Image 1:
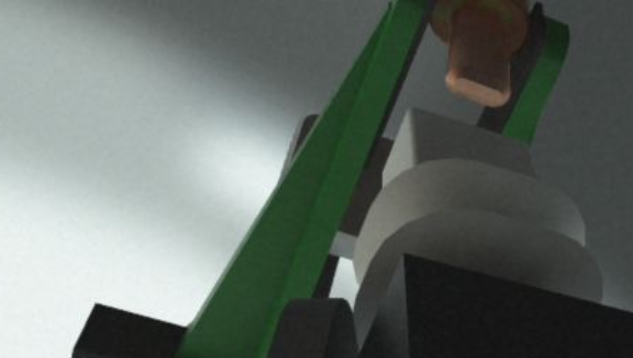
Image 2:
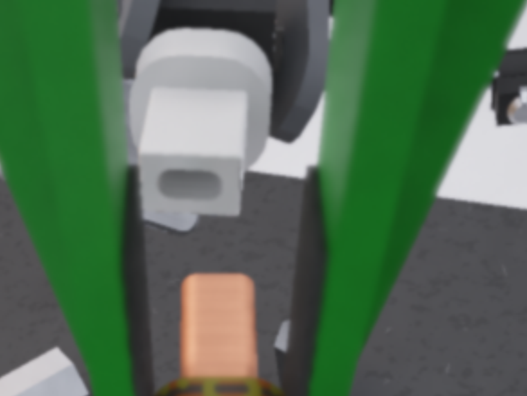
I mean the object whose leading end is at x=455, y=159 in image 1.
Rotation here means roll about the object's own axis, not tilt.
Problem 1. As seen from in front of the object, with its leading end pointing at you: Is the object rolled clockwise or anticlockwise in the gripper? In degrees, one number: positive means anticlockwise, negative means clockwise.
24
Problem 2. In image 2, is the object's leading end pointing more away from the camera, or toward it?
toward
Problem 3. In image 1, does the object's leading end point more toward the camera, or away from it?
away
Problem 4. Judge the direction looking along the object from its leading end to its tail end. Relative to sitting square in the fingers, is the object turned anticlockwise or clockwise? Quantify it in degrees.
24° anticlockwise
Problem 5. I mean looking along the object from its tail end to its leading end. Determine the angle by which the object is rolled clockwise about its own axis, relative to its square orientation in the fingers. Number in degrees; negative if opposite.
24
